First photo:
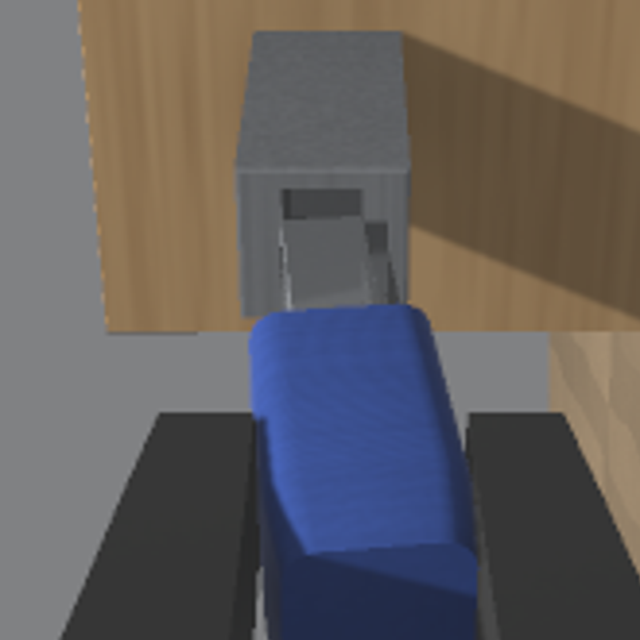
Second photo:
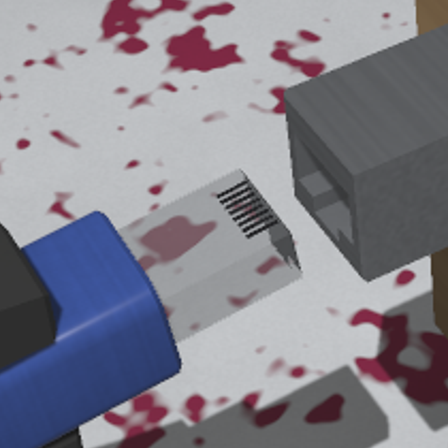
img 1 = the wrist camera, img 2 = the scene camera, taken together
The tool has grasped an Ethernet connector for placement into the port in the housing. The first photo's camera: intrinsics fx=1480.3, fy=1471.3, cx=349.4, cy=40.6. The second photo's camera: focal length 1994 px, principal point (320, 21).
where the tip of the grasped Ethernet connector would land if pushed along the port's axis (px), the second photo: (330, 196)
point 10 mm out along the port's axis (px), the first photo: (321, 313)
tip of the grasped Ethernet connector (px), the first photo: (321, 275)
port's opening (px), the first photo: (323, 247)
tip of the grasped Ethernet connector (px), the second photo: (271, 221)
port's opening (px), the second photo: (322, 186)
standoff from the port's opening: 7 mm
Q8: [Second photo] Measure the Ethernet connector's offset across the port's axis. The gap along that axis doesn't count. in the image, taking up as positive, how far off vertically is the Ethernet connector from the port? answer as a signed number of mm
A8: -1 mm
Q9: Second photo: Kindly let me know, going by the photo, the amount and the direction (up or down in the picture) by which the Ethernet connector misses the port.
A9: Down, 1 mm
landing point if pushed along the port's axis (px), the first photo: (322, 230)
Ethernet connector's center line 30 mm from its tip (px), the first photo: (363, 534)
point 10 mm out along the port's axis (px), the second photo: (237, 222)
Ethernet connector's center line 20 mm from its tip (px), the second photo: (97, 311)
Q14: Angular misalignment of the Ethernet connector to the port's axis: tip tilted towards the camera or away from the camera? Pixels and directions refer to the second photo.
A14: towards
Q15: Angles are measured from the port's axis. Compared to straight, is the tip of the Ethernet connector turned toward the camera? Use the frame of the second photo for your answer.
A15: Yes
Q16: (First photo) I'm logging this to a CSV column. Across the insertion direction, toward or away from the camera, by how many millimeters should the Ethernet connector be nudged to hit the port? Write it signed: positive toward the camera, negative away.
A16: -2
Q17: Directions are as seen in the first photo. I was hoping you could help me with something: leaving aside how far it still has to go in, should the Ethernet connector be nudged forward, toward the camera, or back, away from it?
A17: back
